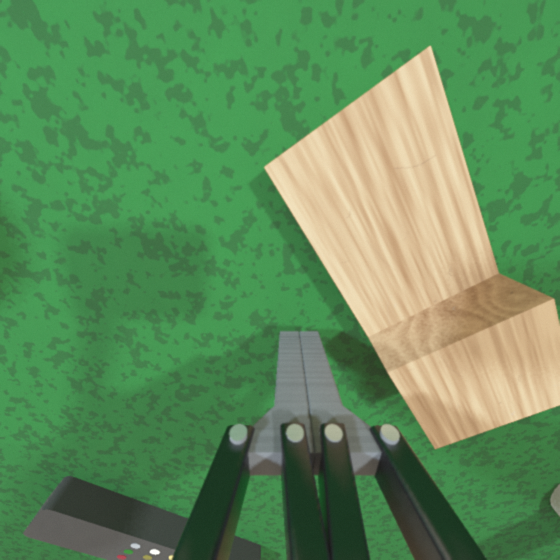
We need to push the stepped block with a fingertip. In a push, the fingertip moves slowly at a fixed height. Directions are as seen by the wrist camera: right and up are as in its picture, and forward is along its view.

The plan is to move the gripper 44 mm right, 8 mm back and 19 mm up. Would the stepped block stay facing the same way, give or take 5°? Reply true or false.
false

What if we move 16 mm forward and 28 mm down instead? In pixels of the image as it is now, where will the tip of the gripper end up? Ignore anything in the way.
[296, 386]

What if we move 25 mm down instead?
[298, 394]

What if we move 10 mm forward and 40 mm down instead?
[297, 415]

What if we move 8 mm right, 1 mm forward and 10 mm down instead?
[316, 360]

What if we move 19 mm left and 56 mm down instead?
[258, 460]

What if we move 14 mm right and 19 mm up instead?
[329, 300]
